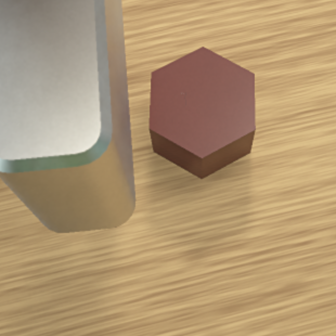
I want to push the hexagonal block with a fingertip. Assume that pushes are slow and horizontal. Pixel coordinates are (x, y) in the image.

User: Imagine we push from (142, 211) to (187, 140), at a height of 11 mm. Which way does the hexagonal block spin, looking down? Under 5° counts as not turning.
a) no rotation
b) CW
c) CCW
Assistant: a
